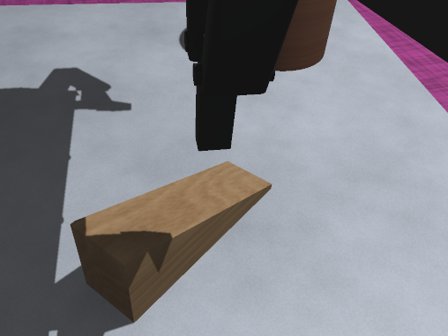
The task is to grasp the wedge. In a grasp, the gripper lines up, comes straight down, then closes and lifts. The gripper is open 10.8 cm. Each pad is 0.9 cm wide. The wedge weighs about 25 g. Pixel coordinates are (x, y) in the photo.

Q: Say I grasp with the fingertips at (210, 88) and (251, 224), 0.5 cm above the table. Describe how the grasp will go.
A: A finger catches its edge, and pushes it aside.
